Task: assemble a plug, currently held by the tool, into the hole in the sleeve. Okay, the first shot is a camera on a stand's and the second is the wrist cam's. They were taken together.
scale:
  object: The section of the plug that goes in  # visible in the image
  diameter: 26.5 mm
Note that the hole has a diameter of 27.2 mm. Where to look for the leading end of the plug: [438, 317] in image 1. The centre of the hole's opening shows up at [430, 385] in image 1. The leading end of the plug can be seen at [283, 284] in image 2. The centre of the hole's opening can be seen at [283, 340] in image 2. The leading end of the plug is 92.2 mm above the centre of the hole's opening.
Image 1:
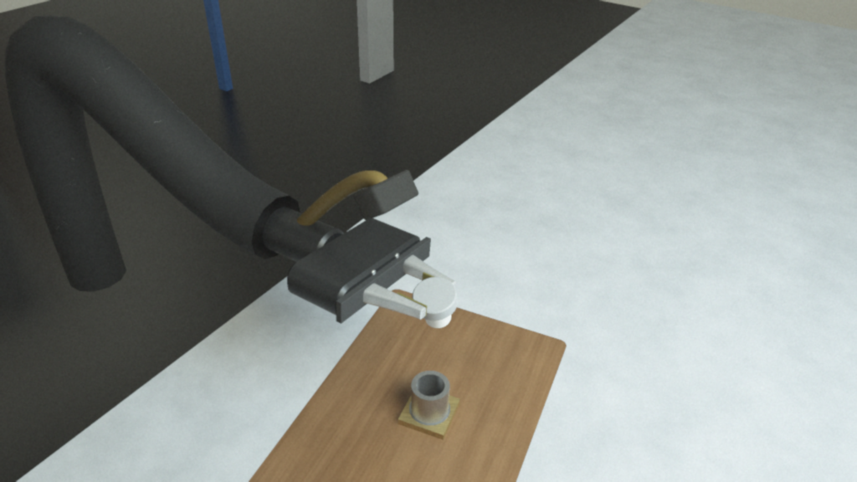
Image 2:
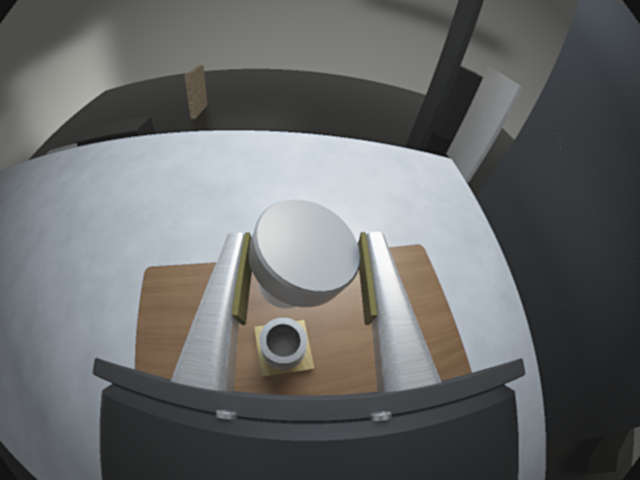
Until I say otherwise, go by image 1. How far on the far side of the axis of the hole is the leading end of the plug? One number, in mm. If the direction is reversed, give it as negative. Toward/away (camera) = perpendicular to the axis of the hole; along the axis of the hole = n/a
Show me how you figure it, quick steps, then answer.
Lower end at [438, 317], hole at [430, 385]
Gap along the axis ≈ 92.2 mm
Pushed straight in, it lands at [434, 387]
Its miss has a component of 2.5 px closer to the camera
Scale that way ≈ 0.81 px/mm
Offset = 2.5 / 0.81 = 3.1 mm
So: -3.1

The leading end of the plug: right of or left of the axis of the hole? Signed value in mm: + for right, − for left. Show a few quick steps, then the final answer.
Lower end at [438, 317], hole at [430, 385]
Gap along the axis ≈ 92.2 mm
Pushed straight in, it lands at [434, 387]
Its miss has a component of 4.5 px right
Scale that way ≈ 1.05 px/mm
Offset = 4.5 / 1.05 = 4.3 mm
So: 4.3

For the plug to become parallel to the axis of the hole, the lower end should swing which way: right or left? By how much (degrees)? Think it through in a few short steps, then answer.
Lower end at [438, 317]
30 mm back along its center line: [434, 297]
If it were straight, that would be at [439, 291]
The difference has a component of 4.3 px left
At about 1.19 px/mm, that's 4.3 / 1.19 = 3.6 mm
Its top leans asin(3.6 / 30) = 7° that way, so its lower end points right
So: left, 7°

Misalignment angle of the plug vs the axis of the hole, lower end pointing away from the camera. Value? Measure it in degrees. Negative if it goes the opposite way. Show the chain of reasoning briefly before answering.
If it were straight, the plug would be seen about 47° from end-on
It's seen about 34° from end-on
Its top leans 47 - 34 = 13° closer to the camera, so its lower end points farther from the camera
So: 13
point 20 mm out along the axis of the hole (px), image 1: [431, 370]
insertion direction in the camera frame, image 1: [-0.02, 0.80, 0.60]
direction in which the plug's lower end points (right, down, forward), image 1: [0.11, 0.64, 0.76]
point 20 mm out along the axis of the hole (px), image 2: [283, 334]
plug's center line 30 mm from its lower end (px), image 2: [307, 246]
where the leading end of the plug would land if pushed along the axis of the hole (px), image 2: [284, 333]
